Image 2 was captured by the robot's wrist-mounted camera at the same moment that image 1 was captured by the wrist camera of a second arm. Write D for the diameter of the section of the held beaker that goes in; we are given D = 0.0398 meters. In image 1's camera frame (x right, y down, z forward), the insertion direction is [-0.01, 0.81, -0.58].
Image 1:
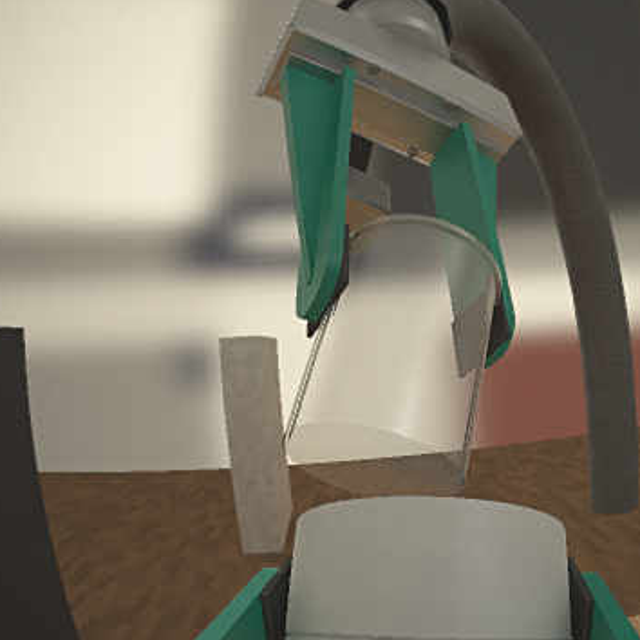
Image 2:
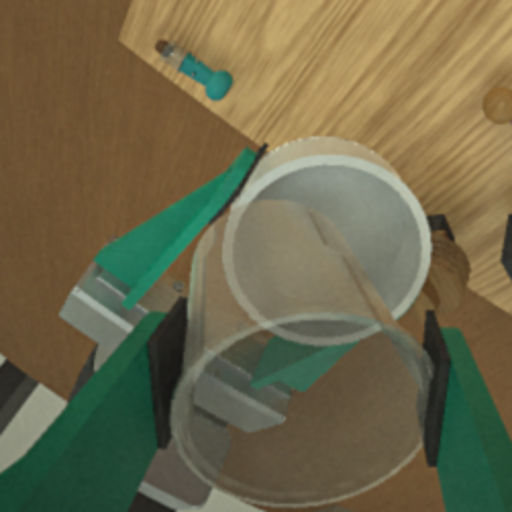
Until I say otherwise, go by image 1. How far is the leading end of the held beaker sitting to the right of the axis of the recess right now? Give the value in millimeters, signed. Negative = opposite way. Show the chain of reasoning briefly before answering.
Leading end at (371, 468), recess at (430, 538)
Gap along the axis ≈ 13.2 mm
Pushed straight in, it lands at (367, 527)
Its miss has a component of 64.1 px left
Scale that way ≈ 4.81 px/mm
Offset = 64.1 / 4.81 = 13.3 mm
Answer: -13.3
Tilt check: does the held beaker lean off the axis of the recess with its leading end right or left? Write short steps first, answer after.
Leading end at (371, 468)
50 mm back along its center line: (415, 294)
If it were straight, that would be at (389, 290)
The difference has a component of 25.8 px right
At about 3.76 px/mm, that's 25.8 / 3.76 = 6.9 mm
Its back end leans asin(6.9 / 50) = 8° that way, so its leading end points left
Answer: left
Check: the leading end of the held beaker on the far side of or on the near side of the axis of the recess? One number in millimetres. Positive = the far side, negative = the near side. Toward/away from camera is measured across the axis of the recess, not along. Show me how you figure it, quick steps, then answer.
Image 1: leading end at (371, 468), recess at (430, 538)
Image 2: leading end at (272, 273), recess at (328, 256)
Let g be the gap along the axis, d the offset away from image 1's camera, and s the offset to the right in image 1
s ≈ -13.3 mm
In image 1 it looks 14.6 mm out along the axis: 0.97 g - 0.25 d - 0.01 s = 14.6
In image 2 it looks -14.3 mm across the axis (right is positive): 0.64 d + 0.77 s = -14.3
Solving: g = 13.3 mm, d = -6.3 mm
Answer: -6.3
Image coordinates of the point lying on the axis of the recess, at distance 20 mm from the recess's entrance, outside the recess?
(433, 454)
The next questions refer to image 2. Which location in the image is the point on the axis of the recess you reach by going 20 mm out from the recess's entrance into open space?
(334, 288)
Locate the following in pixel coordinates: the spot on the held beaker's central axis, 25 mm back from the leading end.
(285, 328)
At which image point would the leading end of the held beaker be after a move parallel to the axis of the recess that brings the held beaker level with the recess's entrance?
(273, 253)
